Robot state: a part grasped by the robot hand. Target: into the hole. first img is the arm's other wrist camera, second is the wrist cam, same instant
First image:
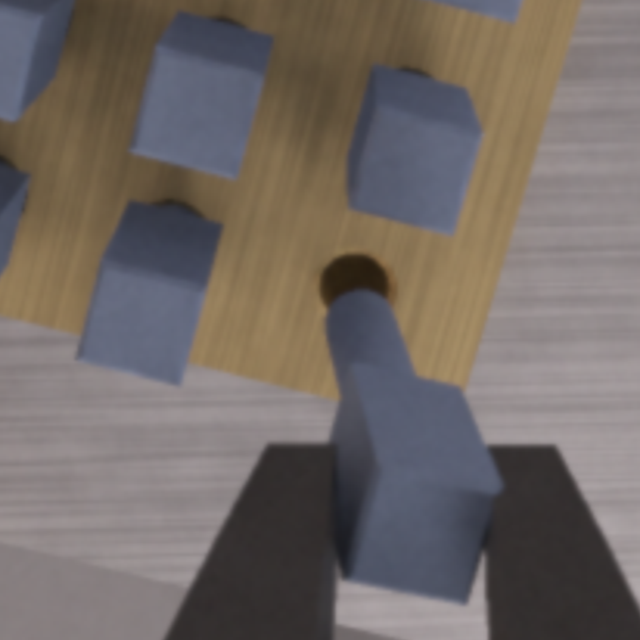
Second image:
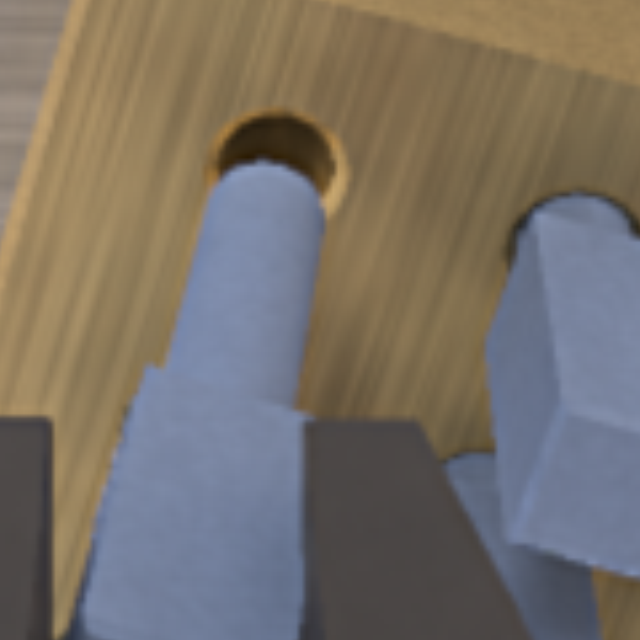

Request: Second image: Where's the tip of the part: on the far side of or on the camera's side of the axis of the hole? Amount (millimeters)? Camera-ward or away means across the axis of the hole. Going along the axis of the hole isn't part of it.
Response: Camera's side, 1.1 mm
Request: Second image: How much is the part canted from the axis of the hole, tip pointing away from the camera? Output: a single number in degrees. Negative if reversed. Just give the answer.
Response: -0.1
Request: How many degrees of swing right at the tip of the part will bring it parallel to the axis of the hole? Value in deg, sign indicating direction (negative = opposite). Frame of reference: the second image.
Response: -5.0
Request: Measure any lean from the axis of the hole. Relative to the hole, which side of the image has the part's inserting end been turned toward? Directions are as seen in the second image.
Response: Right
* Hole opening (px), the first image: (354, 289)
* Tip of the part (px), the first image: (360, 325)
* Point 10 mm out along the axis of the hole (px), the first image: (354, 323)
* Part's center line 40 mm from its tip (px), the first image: (415, 509)
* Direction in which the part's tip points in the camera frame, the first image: [-0.12, -0.17, 0.98]
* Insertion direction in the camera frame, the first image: [-0.03, -0.18, 0.98]
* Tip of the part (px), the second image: (265, 217)
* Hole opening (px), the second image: (276, 172)
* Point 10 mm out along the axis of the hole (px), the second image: (273, 259)
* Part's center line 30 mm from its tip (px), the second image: (198, 536)
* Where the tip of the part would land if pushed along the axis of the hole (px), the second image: (267, 155)
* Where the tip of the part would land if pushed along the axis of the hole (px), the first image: (359, 300)
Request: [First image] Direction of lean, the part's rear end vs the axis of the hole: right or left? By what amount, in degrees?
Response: Right, 5.0 deg
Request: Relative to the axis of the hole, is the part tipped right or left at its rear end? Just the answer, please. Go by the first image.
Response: Right
